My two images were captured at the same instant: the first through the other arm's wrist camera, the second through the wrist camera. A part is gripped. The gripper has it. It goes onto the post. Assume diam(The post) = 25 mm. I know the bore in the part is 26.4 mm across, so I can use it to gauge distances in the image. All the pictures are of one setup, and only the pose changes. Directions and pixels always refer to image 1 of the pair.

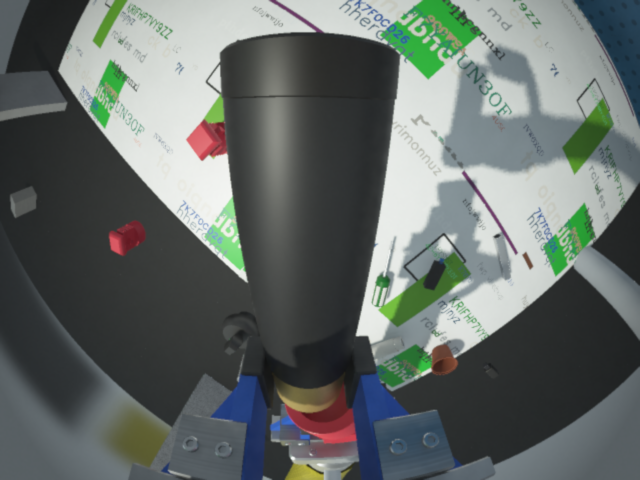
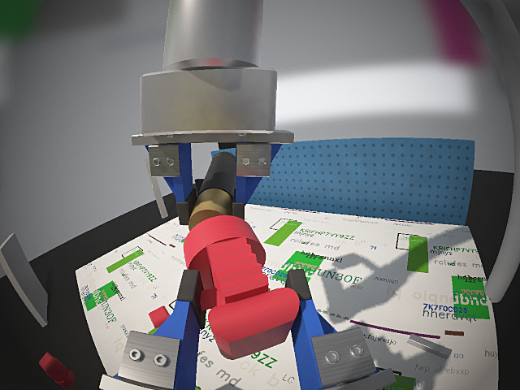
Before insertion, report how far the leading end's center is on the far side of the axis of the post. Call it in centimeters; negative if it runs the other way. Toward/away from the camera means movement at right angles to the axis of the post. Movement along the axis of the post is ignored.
+0.1
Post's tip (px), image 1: (309, 382)
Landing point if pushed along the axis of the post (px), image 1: (325, 381)
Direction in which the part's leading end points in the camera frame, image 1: [-0.29, -0.76, -0.58]
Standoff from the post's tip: 1.3 cm

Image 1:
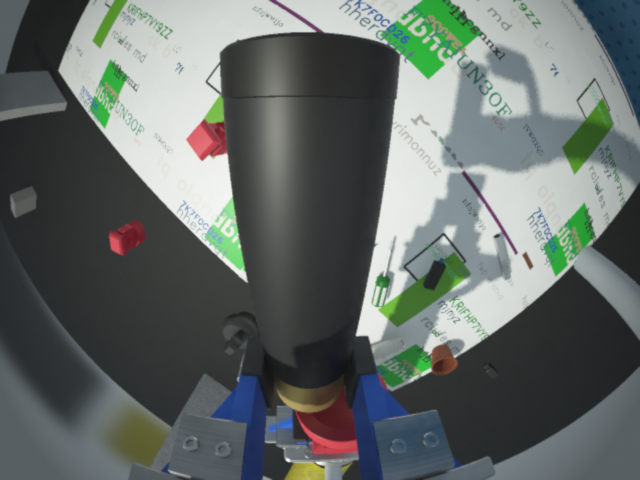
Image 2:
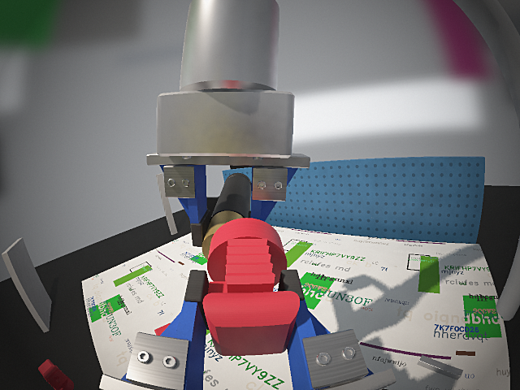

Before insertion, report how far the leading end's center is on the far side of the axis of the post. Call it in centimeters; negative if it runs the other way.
-0.4
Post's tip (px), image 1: (309, 382)
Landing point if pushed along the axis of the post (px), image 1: (342, 394)
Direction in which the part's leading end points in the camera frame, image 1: [-0.04, -0.82, -0.56]
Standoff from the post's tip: 0.4 cm

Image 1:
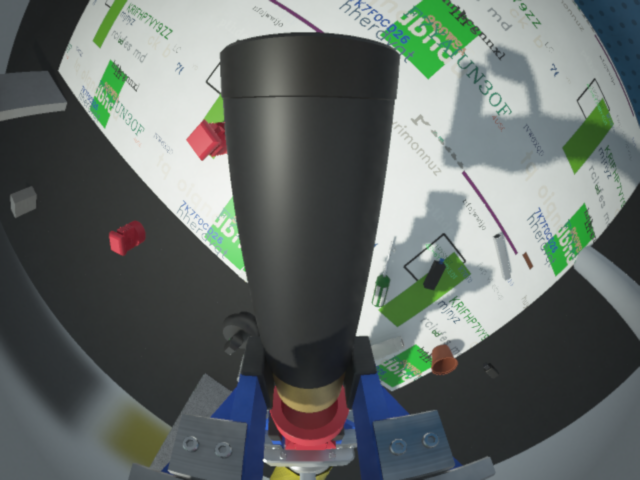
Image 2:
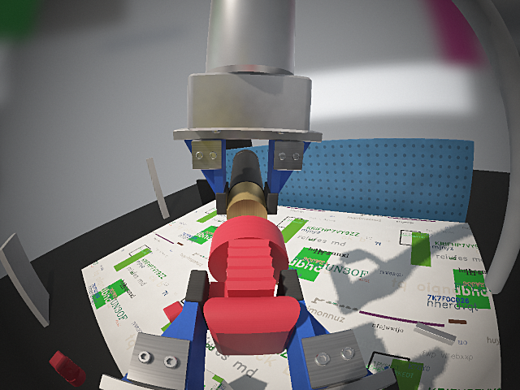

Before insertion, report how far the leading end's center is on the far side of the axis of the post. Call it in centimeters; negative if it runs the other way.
0.0
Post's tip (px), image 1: (309, 382)
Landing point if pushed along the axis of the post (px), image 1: (309, 382)
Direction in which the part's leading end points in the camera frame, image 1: [0.03, -0.82, -0.57]
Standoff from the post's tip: 2.5 cm

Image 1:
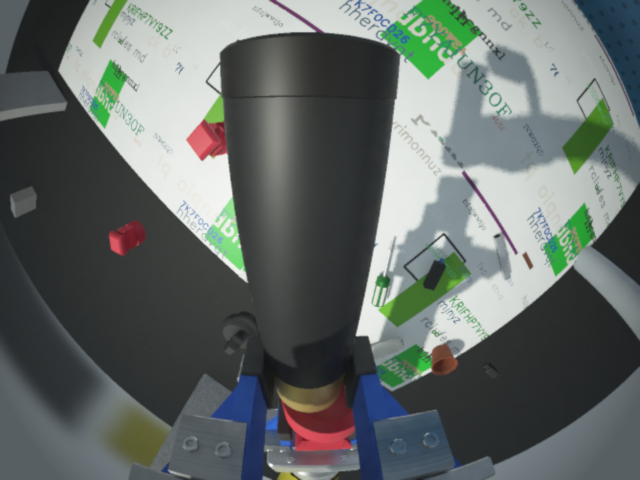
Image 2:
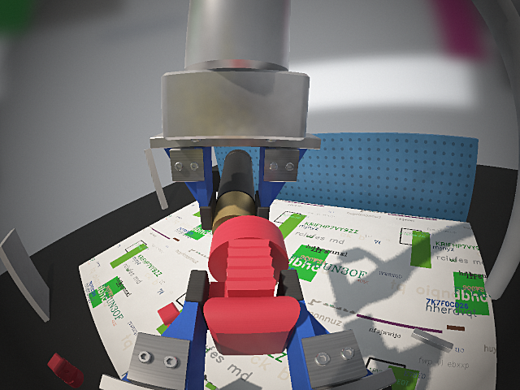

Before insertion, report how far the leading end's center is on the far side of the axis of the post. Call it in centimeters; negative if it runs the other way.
0.0
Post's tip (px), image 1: (309, 382)
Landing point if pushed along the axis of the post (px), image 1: (327, 383)
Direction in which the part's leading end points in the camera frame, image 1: [0.03, -0.85, -0.52]
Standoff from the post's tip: 1.0 cm

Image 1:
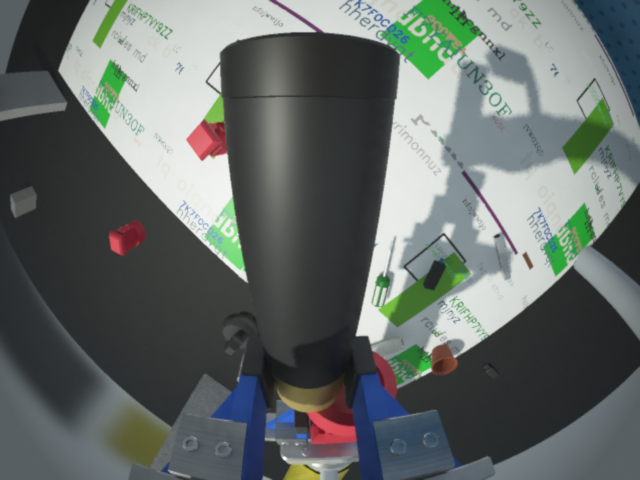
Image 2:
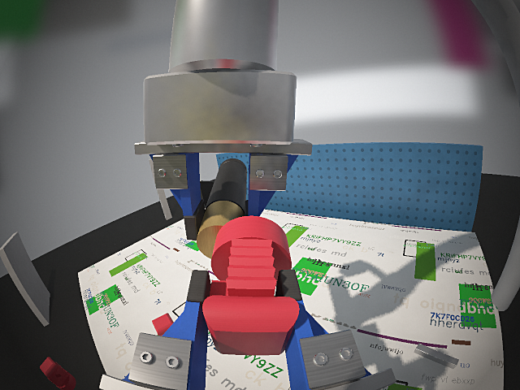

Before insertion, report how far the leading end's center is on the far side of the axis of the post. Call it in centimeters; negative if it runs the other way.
+0.3
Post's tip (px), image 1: (309, 382)
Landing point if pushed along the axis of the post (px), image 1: (351, 381)
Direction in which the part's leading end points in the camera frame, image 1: [0.06, -0.83, -0.56]
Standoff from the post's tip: 0.1 cm
